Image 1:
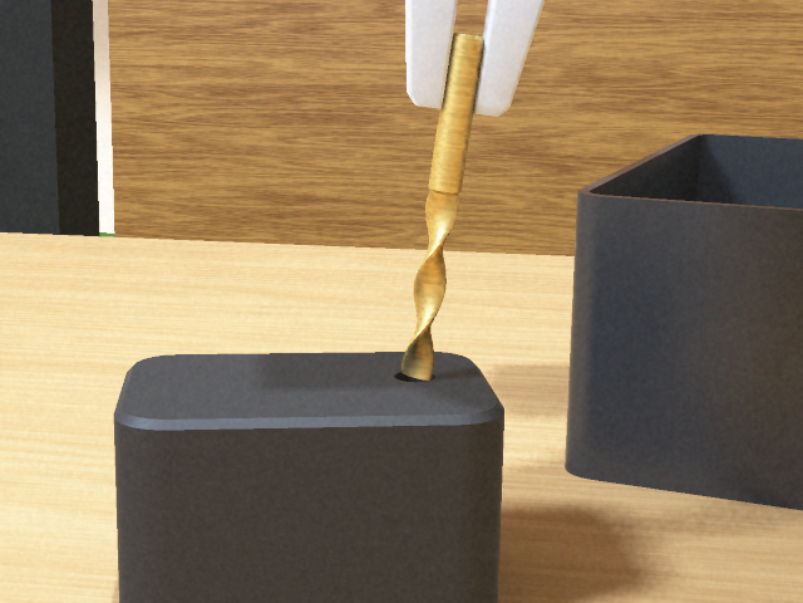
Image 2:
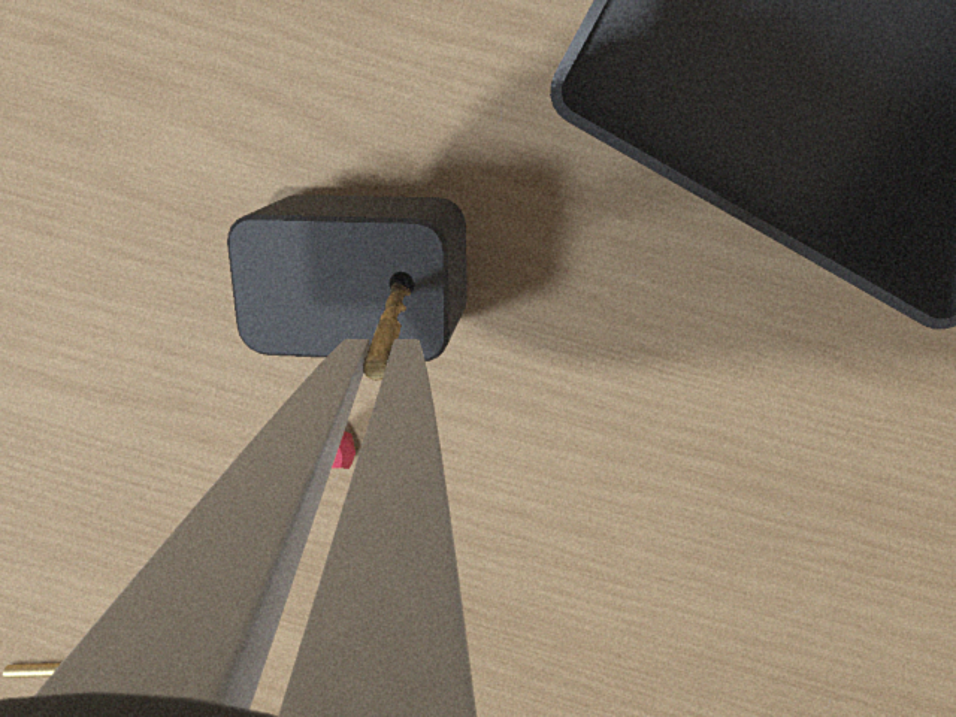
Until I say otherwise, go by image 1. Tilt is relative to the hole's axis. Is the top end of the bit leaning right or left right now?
Right
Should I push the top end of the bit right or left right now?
Left
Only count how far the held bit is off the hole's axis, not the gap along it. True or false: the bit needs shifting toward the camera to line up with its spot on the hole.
False
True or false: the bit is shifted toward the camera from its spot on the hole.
True
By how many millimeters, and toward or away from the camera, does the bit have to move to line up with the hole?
1.4 mm away from the camera.
